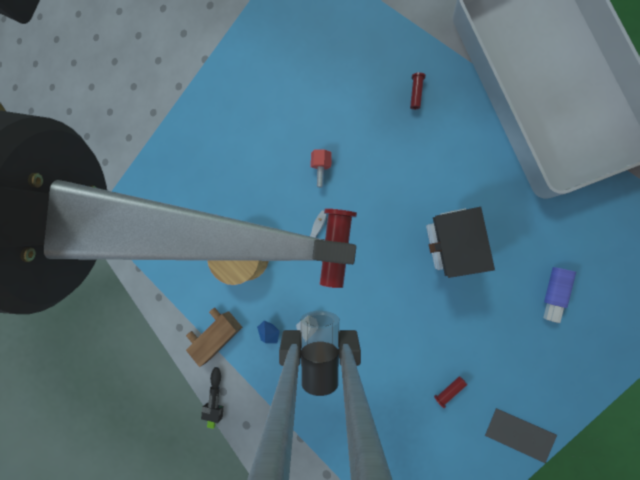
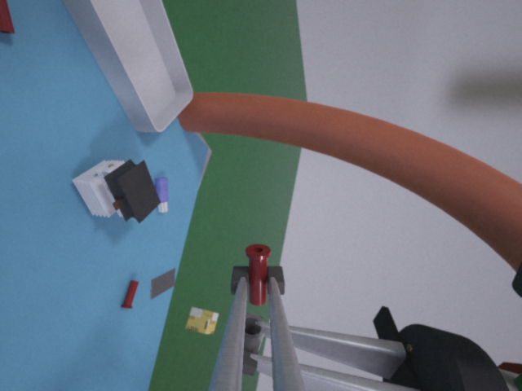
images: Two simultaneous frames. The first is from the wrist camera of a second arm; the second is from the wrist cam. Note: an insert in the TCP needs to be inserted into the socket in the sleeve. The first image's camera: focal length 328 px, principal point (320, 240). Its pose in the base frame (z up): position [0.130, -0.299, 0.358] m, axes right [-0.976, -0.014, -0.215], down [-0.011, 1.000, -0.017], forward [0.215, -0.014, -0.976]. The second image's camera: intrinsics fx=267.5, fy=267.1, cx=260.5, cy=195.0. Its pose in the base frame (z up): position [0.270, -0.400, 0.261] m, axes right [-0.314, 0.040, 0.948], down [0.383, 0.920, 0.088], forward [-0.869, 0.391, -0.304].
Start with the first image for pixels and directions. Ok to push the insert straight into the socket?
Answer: No. Swing the insert's tail end 6.8 degrees left and 11.9 degrees closer to the camera, pivoting on its tip. Move the insert 5 mm left. Then slide it straight in.
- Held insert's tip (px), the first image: (331, 285)
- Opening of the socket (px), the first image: (319, 319)
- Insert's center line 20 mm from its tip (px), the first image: (337, 240)
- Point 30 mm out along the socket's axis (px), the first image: (319, 254)
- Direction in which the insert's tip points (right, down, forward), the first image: [-0.12, 0.99, 0.02]
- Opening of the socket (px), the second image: (251, 325)
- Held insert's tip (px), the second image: (257, 299)
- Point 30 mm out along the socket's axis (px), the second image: (261, 288)
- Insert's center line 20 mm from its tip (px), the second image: (257, 270)
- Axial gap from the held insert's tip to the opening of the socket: 16 mm
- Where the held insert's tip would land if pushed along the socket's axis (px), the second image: (252, 318)
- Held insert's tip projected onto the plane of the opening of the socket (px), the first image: (331, 319)

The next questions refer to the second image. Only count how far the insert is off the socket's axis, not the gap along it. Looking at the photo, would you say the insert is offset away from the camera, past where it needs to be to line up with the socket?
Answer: Yes

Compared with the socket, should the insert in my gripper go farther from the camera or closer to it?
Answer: It should go closer to the camera.
